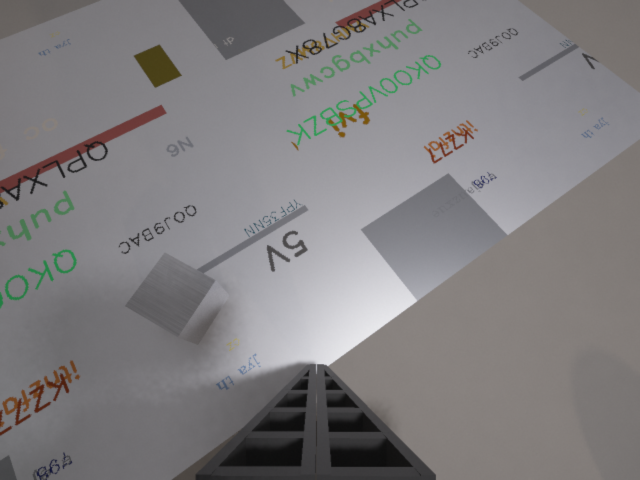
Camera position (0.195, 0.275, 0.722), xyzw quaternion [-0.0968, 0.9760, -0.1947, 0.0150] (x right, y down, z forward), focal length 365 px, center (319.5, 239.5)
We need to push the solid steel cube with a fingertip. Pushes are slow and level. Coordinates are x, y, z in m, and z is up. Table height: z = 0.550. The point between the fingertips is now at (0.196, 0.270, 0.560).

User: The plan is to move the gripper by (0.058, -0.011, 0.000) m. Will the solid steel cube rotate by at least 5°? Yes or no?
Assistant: Yes

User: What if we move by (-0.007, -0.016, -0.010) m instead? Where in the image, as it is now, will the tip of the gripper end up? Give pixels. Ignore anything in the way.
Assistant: (339, 344)
